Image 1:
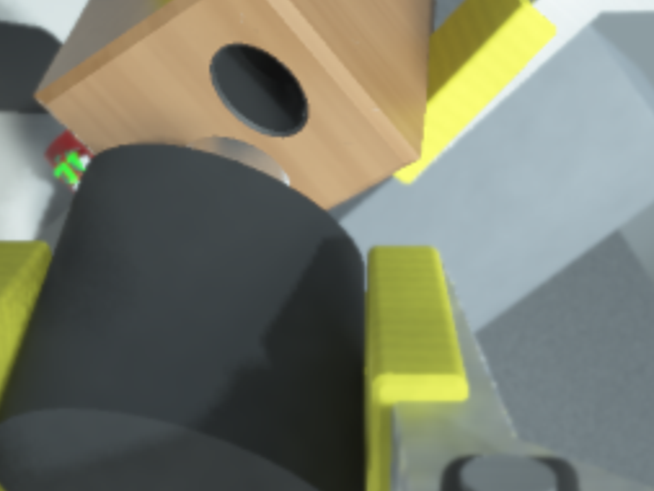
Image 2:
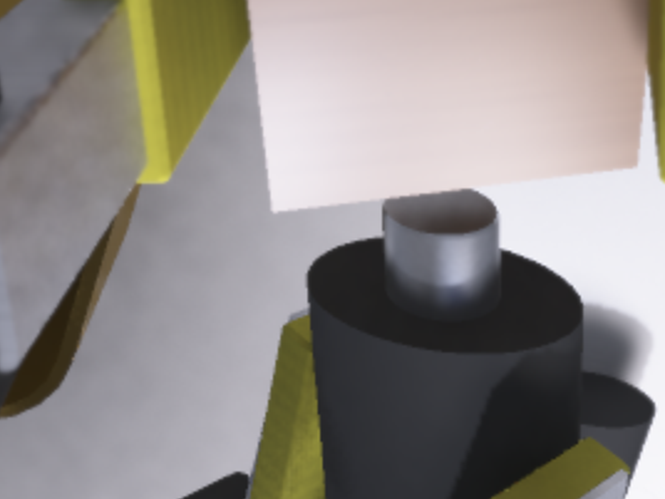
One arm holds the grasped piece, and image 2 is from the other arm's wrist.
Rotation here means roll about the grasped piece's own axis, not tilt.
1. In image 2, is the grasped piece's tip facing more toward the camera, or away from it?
Toward
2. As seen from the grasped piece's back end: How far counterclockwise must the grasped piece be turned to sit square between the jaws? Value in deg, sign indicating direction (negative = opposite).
28
